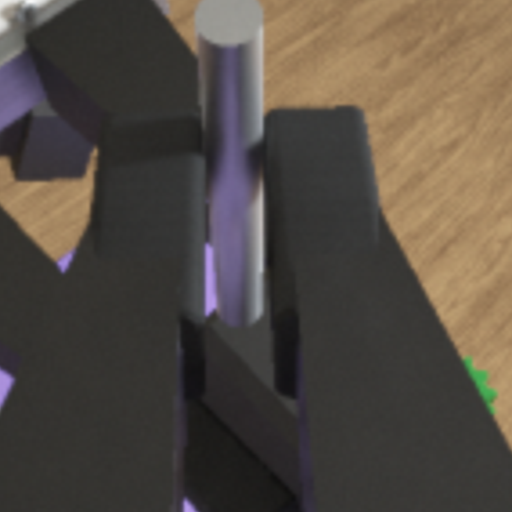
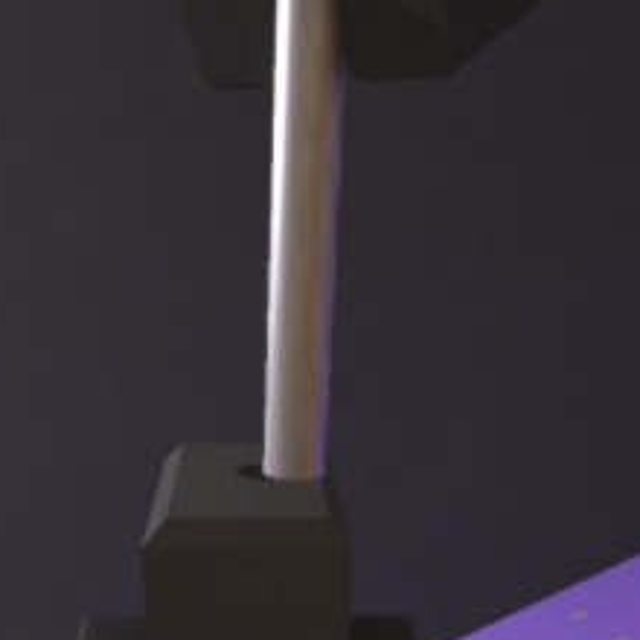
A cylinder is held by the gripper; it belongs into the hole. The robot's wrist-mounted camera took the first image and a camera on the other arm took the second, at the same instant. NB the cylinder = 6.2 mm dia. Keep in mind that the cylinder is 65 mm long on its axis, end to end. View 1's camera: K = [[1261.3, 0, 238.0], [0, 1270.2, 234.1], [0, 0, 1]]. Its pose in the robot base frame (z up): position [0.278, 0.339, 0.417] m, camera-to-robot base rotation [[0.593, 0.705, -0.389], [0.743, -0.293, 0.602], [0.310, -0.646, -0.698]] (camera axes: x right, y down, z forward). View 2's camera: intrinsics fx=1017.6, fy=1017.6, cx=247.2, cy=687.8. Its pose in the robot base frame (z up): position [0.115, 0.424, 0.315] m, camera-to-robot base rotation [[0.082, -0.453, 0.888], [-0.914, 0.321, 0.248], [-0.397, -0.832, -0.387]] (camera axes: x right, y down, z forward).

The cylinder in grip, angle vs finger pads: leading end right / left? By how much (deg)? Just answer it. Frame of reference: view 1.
0 deg
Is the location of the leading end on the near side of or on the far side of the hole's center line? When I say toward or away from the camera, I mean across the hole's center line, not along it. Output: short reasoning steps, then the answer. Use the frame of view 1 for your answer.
View 1: leading end at [239, 306], hole at [331, 389]
View 2: leading end at [293, 472], hole at [266, 471]
Let g be the gap along the axis, d the offset away from view 1's camera, and s the offset to the right in view 1
s ≈ -13.1 mm
In view 1 it looks 9.1 mm out along the axis: 0.37 g + 0.92 d + 0.1 s = 9.1
In view 2 it looks -0.1 mm out along the axis: 0.97 g - 0.19 d + 0.18 s = -0.1
Solving: g = 4.2 mm, d = 9.6 mm
Answer: far side
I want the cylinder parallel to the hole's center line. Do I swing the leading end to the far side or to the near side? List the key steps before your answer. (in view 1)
Leading end at [239, 306]
50 mm back along its center line: [232, 106]
If it were straight, that would be at [233, 93]
The difference has a component of 13.1 px to the near side
At about 8.33 px/mm, that's 13.1 / 8.33 = 1.6 mm
Its rear end leans asin(1.6 / 50) = 2° that way, so its leading end points to the far side
Answer: near side
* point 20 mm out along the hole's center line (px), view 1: [340, 328]
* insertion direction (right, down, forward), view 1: [0.01, 0.48, 0.88]
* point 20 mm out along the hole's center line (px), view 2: [268, 291]
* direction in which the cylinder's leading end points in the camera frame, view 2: [-0.02, 0.90, 0.43]
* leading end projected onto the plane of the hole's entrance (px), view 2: [292, 511]
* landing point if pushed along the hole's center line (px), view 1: [239, 319]
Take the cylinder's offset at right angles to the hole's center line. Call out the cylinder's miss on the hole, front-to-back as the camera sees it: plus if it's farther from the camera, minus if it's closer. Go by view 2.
-15.9 mm
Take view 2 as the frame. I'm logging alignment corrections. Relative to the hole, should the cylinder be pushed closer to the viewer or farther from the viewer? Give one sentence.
It should be pushed farther from the viewer.
